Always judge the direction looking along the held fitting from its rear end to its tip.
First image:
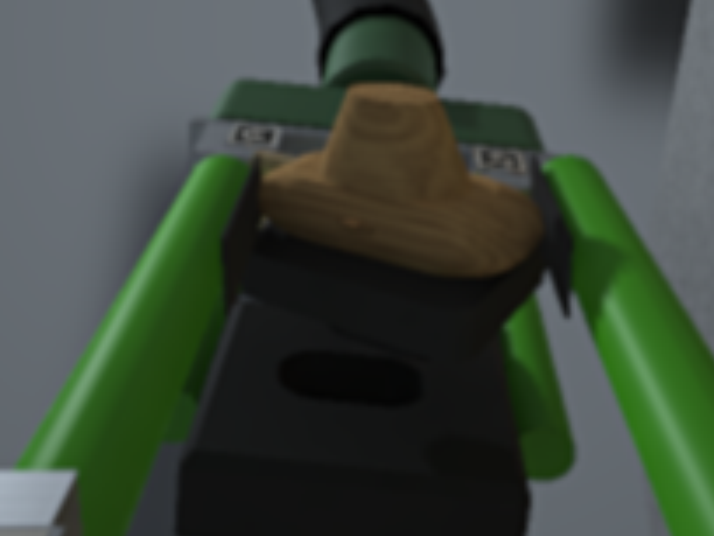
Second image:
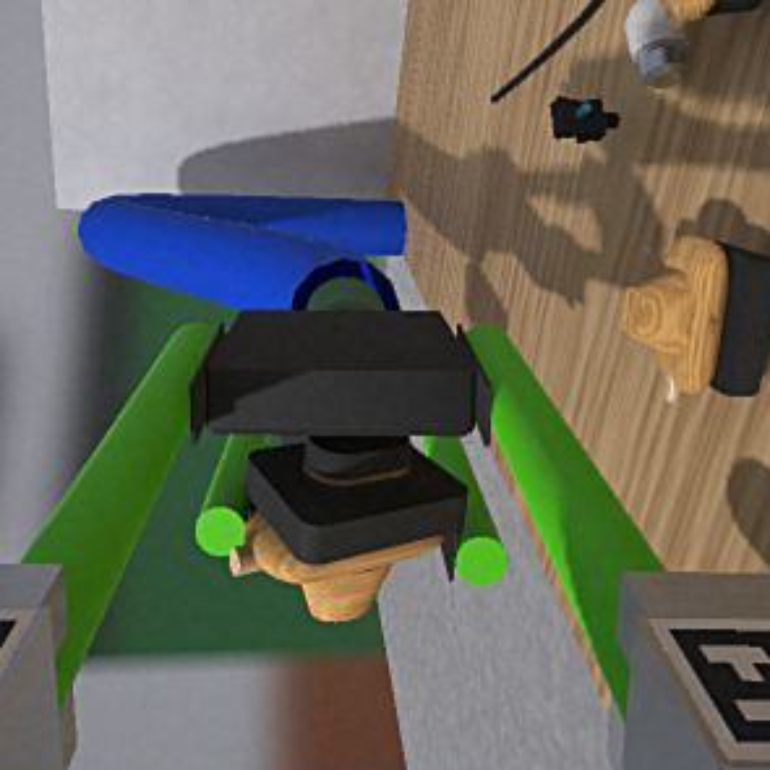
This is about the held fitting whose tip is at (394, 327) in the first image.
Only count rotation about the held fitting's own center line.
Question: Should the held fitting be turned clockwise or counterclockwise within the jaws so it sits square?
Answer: counterclockwise
